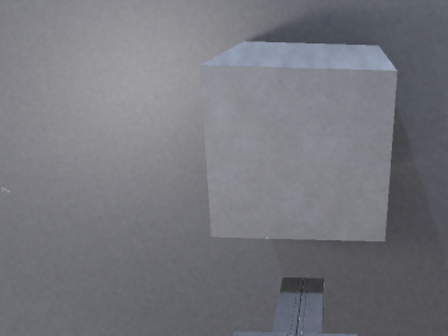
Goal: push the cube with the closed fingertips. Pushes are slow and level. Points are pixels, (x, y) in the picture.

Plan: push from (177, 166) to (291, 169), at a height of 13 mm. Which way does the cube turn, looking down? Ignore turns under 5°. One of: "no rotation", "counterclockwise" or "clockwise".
counterclockwise
